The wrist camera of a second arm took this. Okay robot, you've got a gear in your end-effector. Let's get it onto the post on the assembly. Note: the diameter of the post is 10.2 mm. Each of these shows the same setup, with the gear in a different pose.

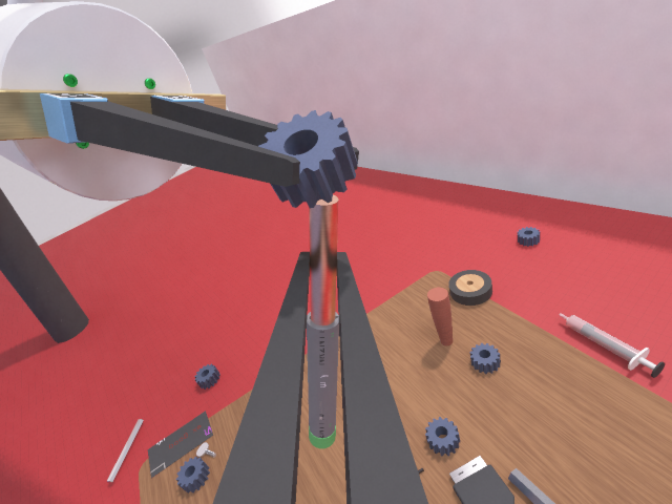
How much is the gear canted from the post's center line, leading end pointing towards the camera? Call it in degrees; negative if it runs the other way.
-24
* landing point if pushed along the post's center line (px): [315, 203]
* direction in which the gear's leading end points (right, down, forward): [0.27, 0.54, 0.80]

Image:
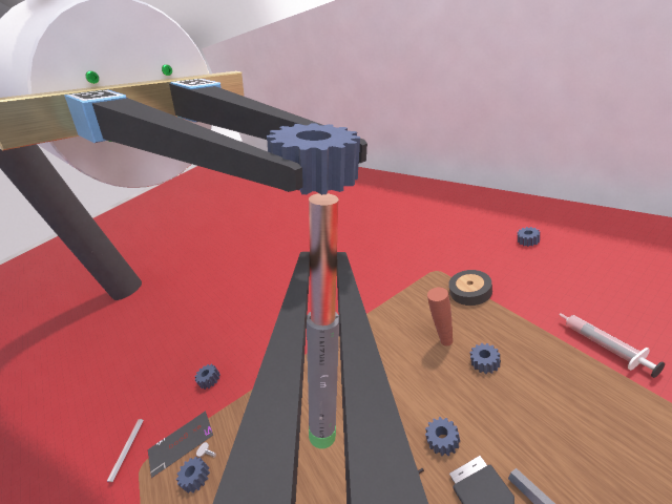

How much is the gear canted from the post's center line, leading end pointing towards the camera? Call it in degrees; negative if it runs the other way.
-2
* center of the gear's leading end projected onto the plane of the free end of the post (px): [314, 203]
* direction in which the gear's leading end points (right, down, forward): [-0.02, 0.84, 0.55]

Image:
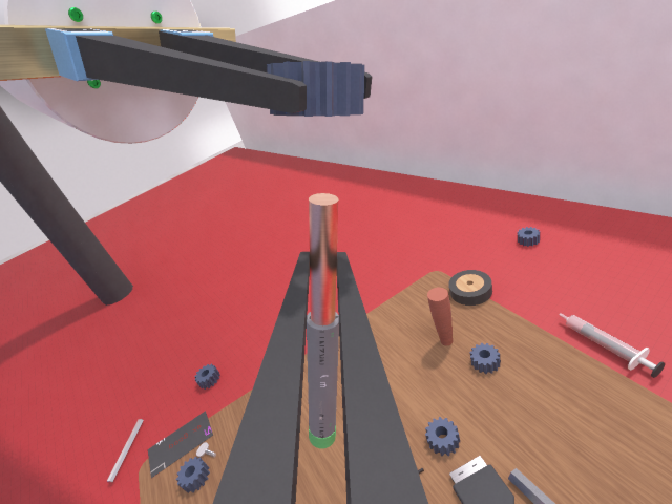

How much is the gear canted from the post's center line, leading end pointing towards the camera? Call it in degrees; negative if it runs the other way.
+8
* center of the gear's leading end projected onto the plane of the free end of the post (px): [317, 199]
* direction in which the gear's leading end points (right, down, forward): [0.00, 0.92, 0.39]

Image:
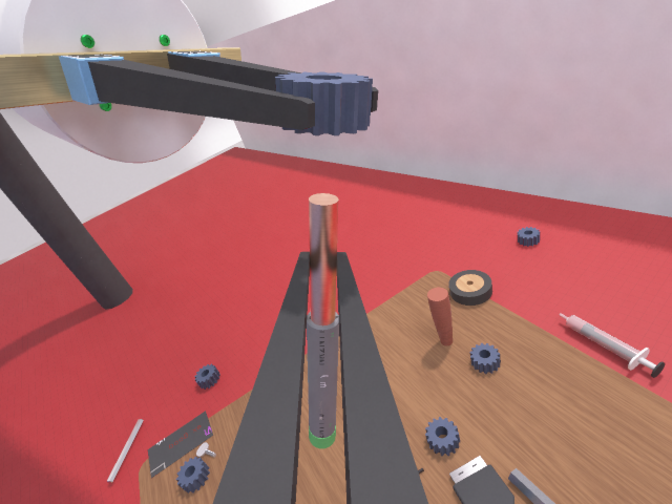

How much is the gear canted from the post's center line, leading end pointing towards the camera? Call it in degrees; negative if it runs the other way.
0
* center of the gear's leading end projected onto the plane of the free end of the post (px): [323, 199]
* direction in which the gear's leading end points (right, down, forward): [-0.02, 0.86, 0.52]

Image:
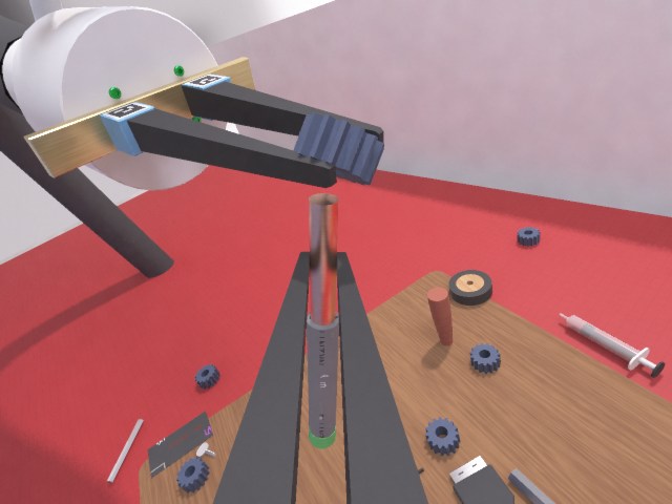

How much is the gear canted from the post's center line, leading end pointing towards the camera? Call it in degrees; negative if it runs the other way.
+26
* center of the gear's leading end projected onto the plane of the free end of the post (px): [330, 195]
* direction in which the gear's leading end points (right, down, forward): [-0.36, 0.93, 0.07]

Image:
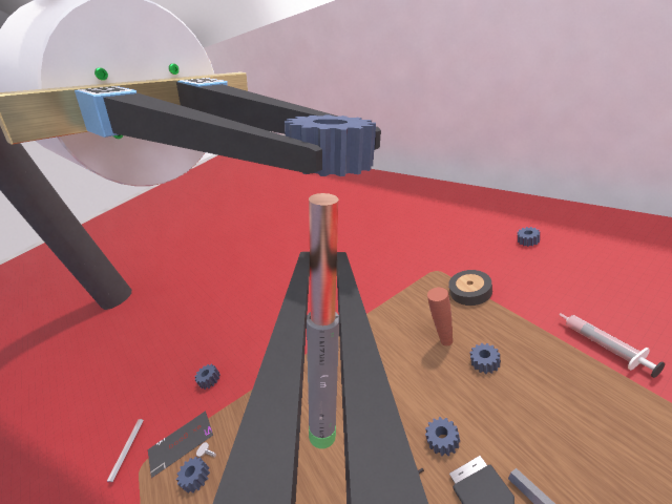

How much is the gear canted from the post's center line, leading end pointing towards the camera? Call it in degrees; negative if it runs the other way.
+3
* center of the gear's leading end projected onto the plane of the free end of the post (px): [329, 199]
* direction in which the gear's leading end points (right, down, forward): [-0.02, 0.89, 0.46]

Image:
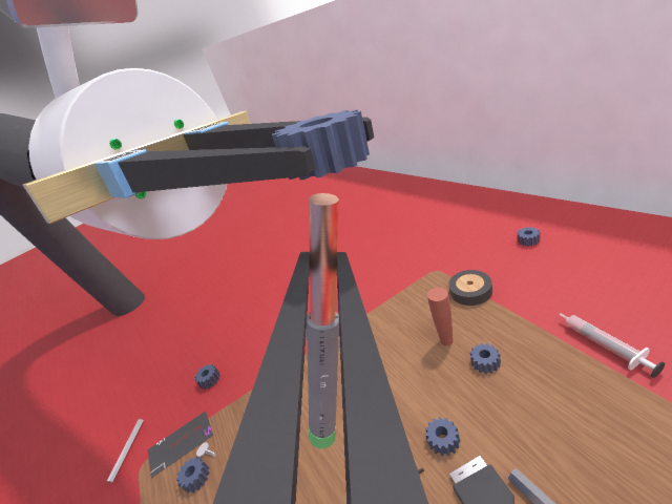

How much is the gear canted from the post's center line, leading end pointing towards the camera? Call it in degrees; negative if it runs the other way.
+4
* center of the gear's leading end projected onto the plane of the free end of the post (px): [326, 200]
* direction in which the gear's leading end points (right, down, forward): [0.24, 0.86, 0.45]
